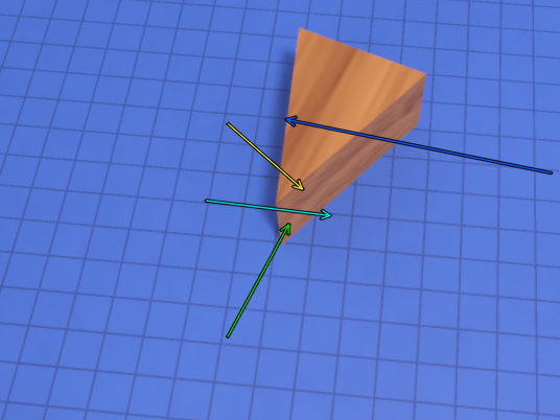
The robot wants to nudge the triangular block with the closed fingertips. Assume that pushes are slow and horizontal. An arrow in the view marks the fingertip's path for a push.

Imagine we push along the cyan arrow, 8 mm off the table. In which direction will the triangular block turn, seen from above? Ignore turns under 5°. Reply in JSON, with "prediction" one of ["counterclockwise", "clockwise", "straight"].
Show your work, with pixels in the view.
The push goes from (206, 200) to (329, 215).
In the view, it goes mostly right.
The center of mass is at (335, 123). Projected to the push's height, it's at (335, 131).
The push's line passes below the center of mass.
Pushing right, below the center of mass, turns it counterclockwise.
Answer: {"prediction": "counterclockwise"}
